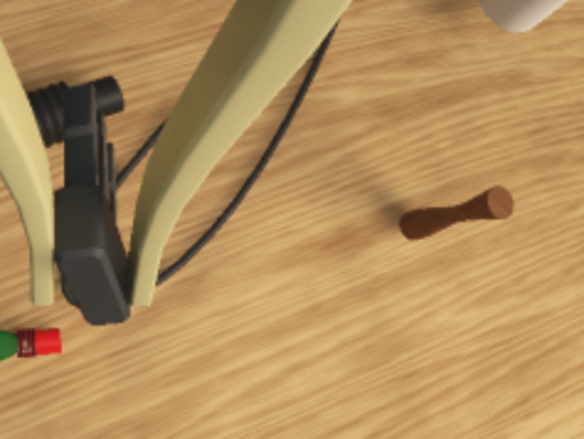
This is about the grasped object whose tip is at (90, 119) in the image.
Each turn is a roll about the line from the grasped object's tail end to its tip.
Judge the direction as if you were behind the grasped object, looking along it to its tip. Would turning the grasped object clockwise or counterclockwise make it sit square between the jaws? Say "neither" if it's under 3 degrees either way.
clockwise
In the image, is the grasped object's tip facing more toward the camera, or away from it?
away
